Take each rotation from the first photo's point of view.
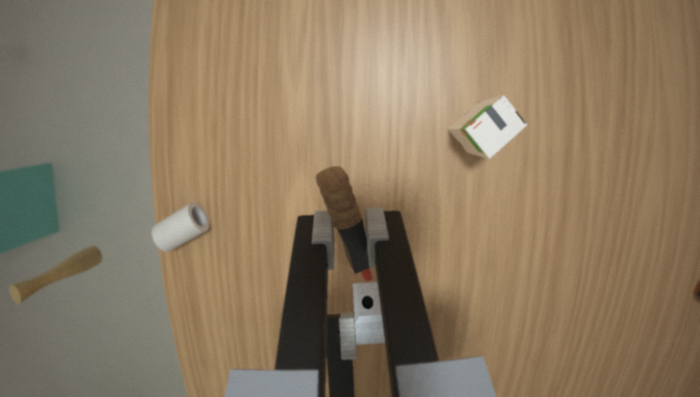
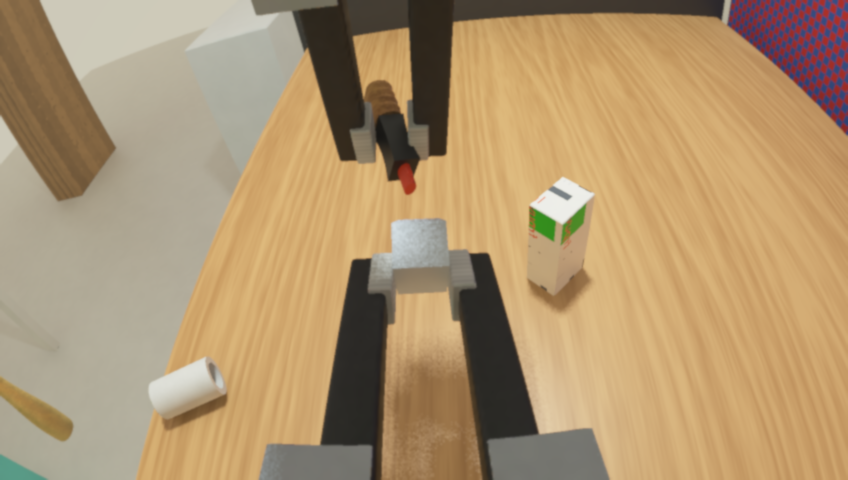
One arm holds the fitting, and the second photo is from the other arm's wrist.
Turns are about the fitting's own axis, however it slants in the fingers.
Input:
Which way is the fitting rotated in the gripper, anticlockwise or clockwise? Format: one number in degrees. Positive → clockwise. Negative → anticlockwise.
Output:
-15
